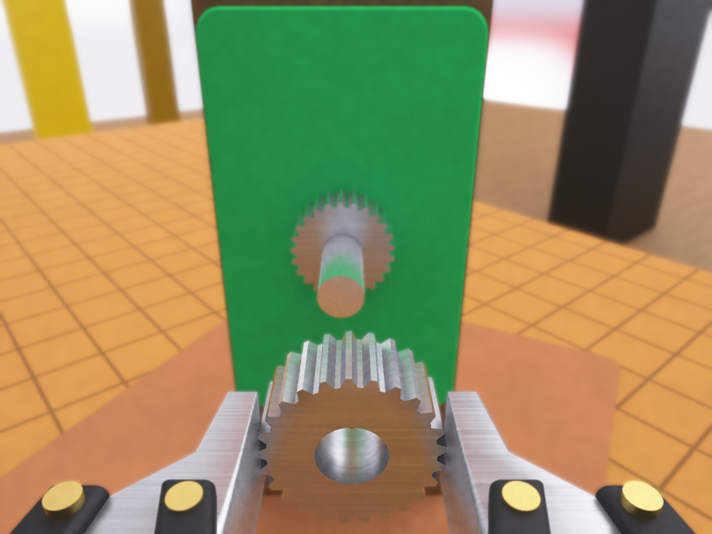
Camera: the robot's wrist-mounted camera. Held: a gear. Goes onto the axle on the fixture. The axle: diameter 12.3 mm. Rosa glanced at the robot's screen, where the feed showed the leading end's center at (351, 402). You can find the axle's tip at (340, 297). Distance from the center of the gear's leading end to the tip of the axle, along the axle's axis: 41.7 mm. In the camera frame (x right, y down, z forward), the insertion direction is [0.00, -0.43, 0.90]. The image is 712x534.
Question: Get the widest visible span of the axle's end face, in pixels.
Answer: 47 px
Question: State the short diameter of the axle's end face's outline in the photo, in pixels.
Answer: 41 px
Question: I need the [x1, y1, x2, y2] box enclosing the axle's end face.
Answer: [317, 276, 364, 317]
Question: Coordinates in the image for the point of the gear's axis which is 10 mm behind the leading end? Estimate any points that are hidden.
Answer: (351, 440)
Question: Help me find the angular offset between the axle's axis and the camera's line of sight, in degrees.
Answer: 29°
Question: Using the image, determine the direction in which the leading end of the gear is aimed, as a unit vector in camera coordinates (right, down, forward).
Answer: [0.00, -0.43, 0.90]
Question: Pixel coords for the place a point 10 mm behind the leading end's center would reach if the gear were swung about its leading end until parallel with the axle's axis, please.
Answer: (351, 440)
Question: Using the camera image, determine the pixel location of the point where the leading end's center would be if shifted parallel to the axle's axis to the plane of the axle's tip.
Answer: (351, 298)
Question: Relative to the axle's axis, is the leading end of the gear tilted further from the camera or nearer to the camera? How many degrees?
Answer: 0°
